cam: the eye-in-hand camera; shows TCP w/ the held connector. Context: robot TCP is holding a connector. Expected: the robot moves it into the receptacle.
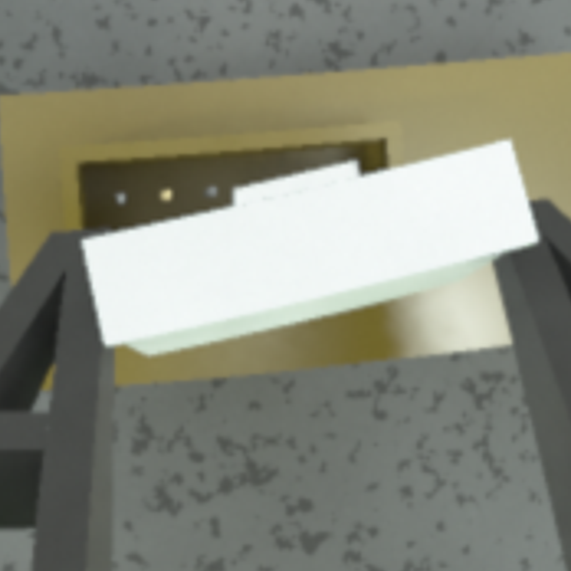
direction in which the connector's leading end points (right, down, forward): [-0.03, 0.34, 0.94]

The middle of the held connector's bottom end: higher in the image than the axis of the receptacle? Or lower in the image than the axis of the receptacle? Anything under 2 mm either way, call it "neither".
lower

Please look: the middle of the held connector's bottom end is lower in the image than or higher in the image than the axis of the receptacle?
lower
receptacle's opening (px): (236, 189)

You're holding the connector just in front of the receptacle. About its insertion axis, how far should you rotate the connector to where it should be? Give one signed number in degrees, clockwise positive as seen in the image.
+8°
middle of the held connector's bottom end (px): (296, 283)
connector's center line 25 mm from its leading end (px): (309, 250)

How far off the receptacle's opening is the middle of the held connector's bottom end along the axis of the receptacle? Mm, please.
Can't tell exactly when looking along the axis: about 0 to 6 mm. A look from the side would settle it.

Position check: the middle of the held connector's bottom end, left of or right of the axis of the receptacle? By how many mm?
right, 5.2 mm

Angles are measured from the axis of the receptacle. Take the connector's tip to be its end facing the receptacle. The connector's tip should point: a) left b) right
a

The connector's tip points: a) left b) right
b
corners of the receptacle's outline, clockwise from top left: (76, 162), (386, 137), (393, 213), (82, 239)

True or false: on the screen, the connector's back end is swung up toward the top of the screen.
True

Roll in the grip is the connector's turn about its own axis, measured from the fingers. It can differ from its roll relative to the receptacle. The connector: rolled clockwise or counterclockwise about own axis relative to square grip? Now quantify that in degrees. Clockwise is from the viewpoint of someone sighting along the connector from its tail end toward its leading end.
counterclockwise, 10°
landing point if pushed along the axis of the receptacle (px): (292, 282)
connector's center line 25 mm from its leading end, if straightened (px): (339, 303)
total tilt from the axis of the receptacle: 10°
